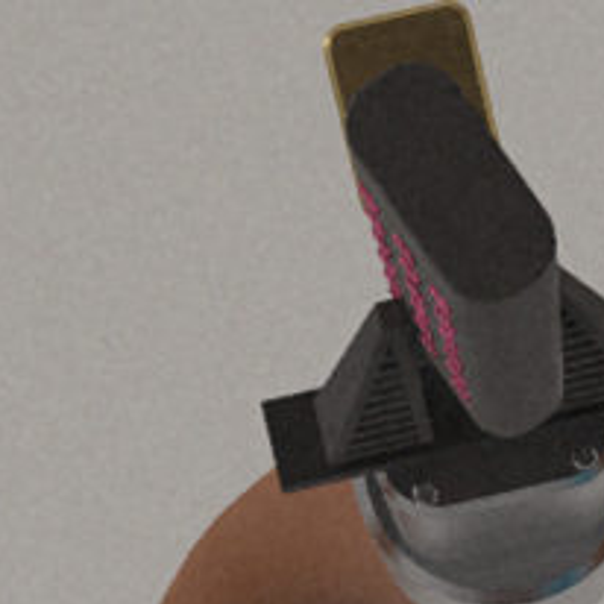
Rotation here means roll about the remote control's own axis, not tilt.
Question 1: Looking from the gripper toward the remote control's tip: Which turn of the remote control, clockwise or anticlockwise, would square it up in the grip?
anticlockwise
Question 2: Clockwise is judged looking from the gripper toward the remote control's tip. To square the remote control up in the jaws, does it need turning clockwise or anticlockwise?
anticlockwise
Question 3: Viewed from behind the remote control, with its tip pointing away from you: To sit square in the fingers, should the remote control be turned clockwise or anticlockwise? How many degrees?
anticlockwise, 22°
